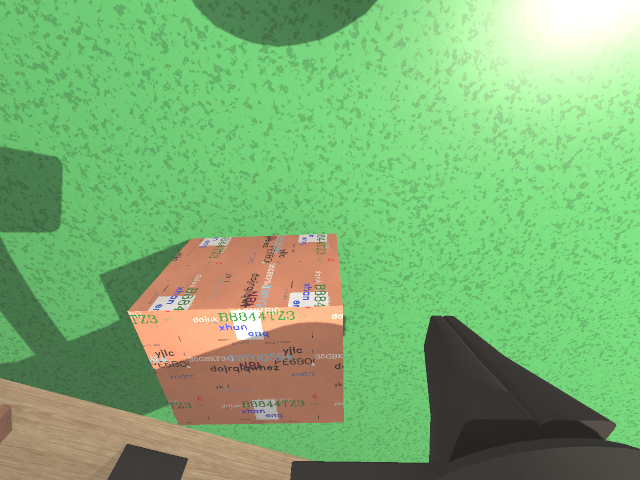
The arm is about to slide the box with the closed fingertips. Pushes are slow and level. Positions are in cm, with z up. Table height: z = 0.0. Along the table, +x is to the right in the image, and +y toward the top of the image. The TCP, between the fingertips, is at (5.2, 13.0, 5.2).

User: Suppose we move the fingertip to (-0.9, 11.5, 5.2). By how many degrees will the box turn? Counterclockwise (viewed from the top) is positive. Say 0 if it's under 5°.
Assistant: 0

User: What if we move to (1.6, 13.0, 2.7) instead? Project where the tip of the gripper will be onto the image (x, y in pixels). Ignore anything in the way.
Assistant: (345, 291)

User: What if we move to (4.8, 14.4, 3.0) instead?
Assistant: (418, 271)

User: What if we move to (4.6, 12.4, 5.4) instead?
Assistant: (421, 346)

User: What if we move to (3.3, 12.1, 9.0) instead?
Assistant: (415, 448)

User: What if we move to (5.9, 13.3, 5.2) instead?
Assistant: (457, 326)

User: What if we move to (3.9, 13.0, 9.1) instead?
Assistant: (439, 432)
